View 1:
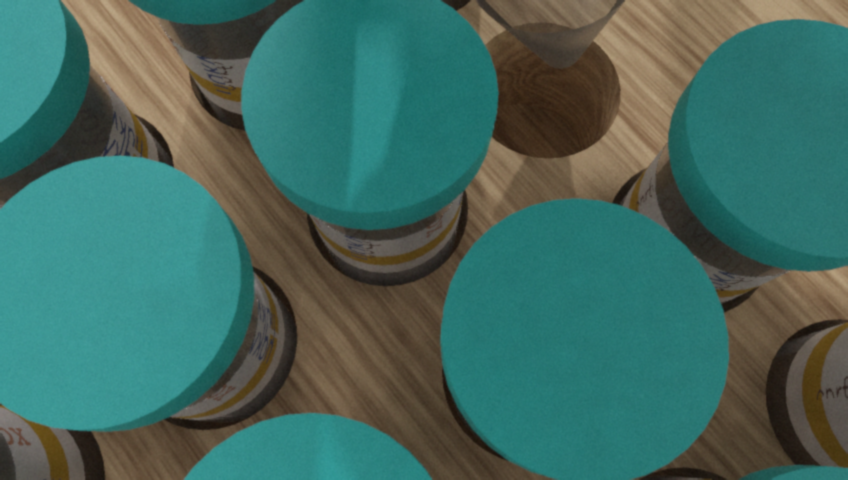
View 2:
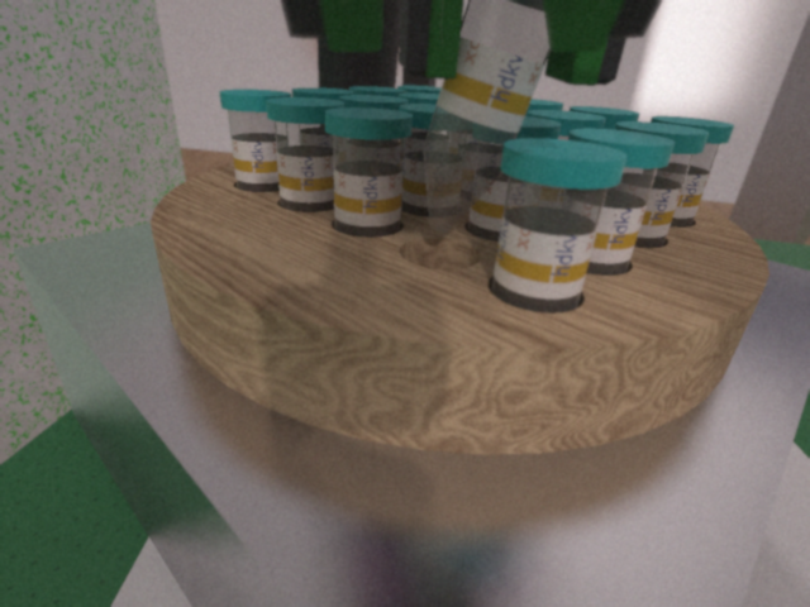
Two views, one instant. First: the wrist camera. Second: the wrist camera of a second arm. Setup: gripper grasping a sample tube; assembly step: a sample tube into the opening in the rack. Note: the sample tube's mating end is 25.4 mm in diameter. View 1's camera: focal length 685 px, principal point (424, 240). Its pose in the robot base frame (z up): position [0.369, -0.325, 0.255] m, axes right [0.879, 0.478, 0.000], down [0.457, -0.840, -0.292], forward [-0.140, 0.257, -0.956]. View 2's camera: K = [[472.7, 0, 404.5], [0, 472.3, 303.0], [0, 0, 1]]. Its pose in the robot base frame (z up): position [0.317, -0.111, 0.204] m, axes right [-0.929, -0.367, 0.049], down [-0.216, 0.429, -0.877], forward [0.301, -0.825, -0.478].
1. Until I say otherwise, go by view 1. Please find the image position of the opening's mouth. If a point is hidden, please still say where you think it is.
(544, 88)

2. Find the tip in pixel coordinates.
(561, 52)

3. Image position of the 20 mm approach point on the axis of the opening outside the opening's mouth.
(565, 24)

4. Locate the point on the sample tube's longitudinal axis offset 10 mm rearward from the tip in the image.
(558, 15)

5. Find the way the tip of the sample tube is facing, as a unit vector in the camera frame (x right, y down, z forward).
[0.23, 0.34, 0.91]

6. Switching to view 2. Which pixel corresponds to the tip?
(439, 228)

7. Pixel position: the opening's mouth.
(440, 252)

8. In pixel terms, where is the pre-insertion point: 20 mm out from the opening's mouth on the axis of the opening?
(445, 195)

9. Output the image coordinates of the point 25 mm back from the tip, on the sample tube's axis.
(464, 154)

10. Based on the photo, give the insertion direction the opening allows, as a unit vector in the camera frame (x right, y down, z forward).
[-0.05, 0.88, 0.48]

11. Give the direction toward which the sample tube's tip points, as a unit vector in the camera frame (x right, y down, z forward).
[-0.28, 0.83, 0.49]

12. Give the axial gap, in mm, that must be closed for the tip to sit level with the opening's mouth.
9.5 mm

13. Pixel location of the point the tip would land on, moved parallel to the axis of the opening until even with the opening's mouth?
(436, 254)

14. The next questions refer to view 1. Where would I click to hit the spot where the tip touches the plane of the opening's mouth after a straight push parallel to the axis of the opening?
(551, 81)

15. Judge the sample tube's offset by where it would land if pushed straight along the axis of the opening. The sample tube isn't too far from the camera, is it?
Yes, it is.

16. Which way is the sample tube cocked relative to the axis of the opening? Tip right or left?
Right

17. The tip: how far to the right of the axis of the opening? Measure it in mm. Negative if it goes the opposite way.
0.9

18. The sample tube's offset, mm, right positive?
0.9 mm

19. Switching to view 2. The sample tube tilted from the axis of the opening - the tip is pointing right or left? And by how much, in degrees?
14° left

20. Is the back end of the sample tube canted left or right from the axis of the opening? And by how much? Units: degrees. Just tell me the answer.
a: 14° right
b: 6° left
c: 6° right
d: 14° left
a

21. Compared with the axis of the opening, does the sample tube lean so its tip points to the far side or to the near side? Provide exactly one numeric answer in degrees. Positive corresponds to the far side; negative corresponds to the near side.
1
